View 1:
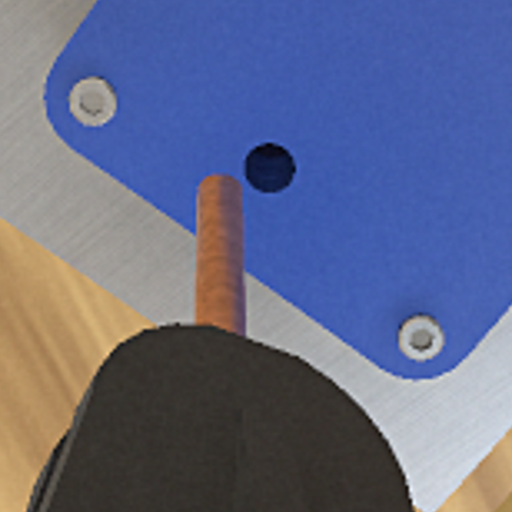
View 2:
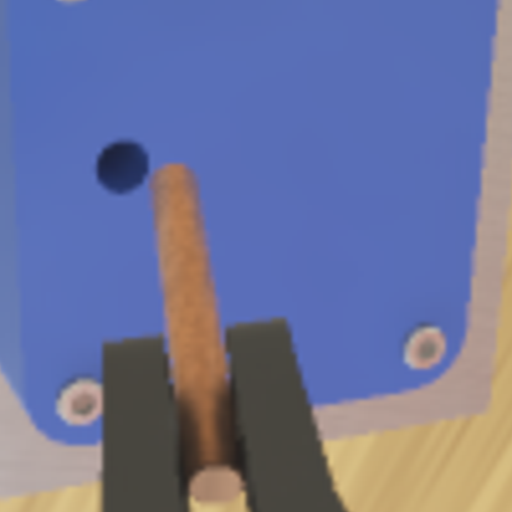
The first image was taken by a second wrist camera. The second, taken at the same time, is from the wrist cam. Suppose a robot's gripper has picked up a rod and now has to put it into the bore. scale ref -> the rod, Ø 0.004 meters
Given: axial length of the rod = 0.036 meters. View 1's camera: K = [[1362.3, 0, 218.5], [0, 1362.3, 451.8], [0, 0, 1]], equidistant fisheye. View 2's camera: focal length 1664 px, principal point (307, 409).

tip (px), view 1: (220, 191)
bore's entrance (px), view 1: (269, 168)
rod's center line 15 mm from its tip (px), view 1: (220, 298)
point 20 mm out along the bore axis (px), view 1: (265, 221)
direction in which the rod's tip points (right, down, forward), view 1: [0.00, -0.71, 0.70]
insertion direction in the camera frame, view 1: [0.05, -0.42, 0.90]
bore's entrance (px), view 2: (122, 166)
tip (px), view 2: (173, 182)
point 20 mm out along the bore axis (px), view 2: (199, 245)
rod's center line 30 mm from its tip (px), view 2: (207, 427)
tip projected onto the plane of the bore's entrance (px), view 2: (111, 122)
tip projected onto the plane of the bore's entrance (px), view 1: (228, 151)
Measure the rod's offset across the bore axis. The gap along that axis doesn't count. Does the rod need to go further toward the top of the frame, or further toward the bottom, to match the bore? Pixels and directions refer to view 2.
Further toward the bottom
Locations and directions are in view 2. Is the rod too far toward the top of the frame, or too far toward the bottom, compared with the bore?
Too far toward the top
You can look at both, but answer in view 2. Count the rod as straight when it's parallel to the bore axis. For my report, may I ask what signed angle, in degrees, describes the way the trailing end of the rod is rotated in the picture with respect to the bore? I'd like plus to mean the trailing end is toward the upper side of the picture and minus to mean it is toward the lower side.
-14°
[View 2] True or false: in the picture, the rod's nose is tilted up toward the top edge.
True
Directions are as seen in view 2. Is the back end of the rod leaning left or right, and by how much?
Left, 15°
